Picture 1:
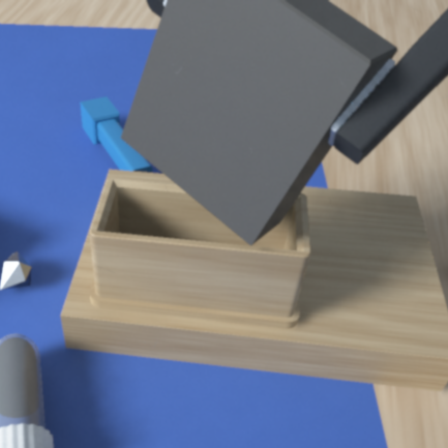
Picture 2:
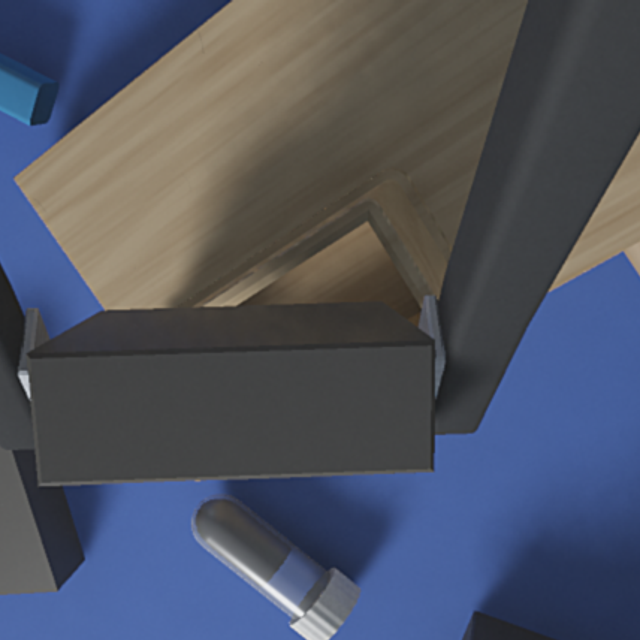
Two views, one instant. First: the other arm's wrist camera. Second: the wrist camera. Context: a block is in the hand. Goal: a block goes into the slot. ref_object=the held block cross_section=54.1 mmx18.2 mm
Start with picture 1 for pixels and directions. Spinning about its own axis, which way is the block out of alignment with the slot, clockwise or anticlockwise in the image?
It's out clockwise.
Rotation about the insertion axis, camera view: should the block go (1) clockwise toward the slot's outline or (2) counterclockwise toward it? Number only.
2
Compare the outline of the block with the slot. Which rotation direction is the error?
Clockwise
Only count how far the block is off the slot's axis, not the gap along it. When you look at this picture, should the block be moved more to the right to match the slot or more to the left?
right
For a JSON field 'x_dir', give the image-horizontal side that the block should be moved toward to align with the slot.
right
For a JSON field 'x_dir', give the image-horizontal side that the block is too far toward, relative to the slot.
left
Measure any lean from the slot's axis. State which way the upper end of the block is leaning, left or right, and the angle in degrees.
Right, 18 degrees
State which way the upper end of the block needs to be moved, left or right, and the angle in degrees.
Left, 18 degrees
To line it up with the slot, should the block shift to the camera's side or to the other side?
the camera's side
